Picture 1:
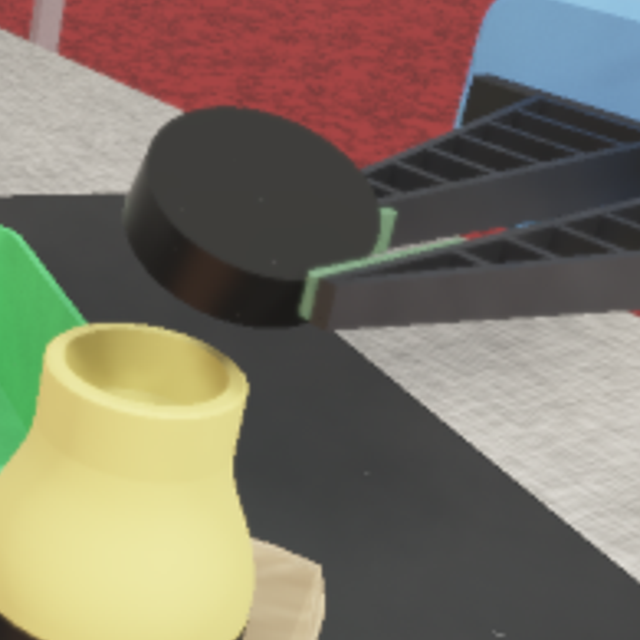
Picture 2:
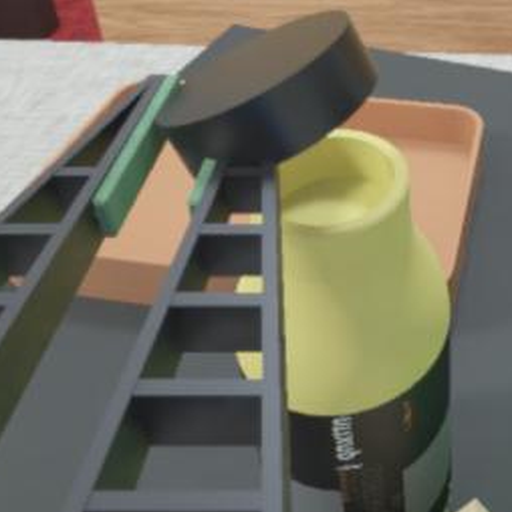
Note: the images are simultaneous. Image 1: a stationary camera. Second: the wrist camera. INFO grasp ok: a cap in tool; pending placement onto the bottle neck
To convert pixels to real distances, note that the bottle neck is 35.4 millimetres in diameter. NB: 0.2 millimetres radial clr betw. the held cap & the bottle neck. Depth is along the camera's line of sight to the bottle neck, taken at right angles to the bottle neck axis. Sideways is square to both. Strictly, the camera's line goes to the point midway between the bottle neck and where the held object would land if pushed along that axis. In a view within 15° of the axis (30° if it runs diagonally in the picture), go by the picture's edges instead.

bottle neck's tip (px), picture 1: (145, 365)
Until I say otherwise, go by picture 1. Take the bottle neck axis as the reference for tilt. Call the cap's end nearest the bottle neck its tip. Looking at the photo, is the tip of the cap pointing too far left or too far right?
It's pointing too far left.
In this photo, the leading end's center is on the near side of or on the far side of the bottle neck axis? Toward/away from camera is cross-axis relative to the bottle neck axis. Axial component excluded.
far side
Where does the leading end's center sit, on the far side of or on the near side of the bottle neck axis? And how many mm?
far side, 5.5 mm
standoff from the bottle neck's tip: 24.5 mm
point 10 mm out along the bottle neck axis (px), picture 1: (154, 314)
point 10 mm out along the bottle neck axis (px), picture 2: (324, 141)
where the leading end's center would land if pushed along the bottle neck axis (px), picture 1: (209, 364)
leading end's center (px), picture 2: (286, 118)
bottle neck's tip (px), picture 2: (328, 177)
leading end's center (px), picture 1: (235, 239)
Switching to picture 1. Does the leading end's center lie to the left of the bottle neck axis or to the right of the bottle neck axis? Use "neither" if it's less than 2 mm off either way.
right
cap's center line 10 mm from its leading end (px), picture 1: (257, 199)
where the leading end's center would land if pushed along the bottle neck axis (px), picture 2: (299, 213)
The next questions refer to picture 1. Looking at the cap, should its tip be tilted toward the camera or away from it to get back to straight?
toward
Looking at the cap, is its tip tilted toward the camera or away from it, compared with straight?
away
